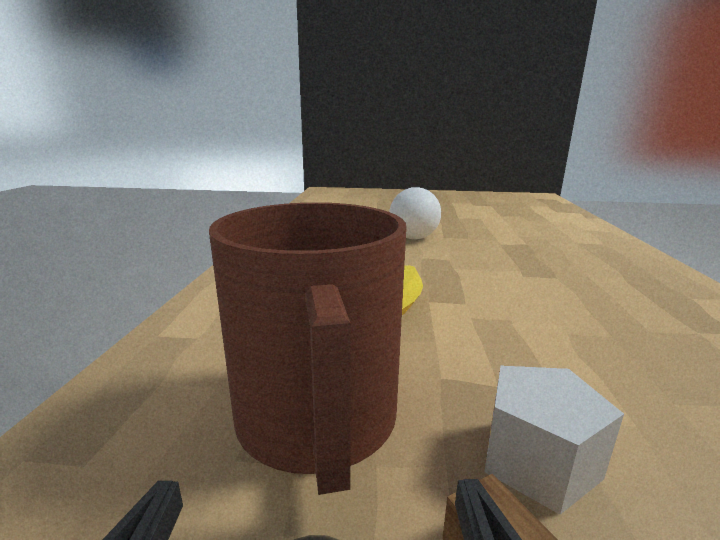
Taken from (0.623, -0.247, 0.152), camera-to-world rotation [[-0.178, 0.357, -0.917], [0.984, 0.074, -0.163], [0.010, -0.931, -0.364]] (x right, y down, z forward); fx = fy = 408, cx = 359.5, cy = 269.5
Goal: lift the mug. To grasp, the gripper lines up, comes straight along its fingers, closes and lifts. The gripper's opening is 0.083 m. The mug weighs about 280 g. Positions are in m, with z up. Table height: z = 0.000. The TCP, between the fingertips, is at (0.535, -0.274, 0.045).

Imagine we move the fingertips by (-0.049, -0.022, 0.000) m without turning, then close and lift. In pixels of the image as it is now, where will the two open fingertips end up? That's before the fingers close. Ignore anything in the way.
(201, 383) and (398, 383)

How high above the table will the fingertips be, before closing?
0.045 m

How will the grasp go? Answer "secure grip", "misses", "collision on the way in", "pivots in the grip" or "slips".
secure grip
